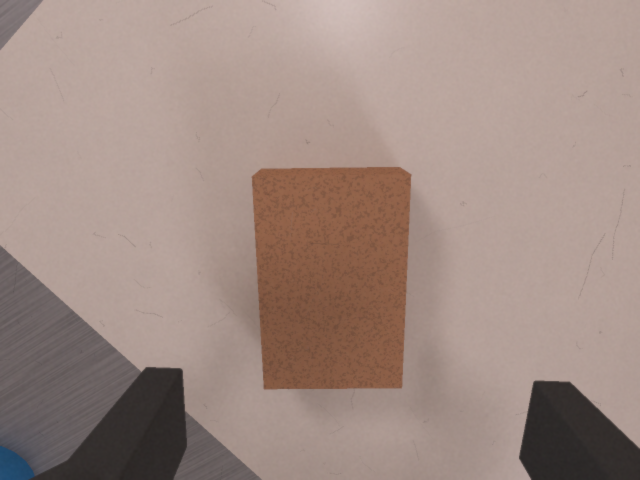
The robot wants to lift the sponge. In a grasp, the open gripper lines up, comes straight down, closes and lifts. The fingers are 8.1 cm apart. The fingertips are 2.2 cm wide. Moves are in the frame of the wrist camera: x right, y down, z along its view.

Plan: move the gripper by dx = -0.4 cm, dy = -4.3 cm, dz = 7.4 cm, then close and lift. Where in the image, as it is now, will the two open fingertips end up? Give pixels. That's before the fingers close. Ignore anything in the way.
(231, 232) and (428, 239)

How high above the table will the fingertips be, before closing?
2.1 cm

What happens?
It's held firmly, and lifts cleanly.

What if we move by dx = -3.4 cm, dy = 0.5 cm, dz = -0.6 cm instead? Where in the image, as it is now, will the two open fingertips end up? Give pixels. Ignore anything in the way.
(24, 443) and (388, 455)

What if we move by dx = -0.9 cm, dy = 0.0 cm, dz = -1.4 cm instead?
(118, 437) and (515, 450)

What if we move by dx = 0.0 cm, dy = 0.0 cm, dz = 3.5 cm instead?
(219, 366) and (473, 375)

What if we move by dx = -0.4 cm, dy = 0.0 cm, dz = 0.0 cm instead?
(168, 409) and (508, 421)
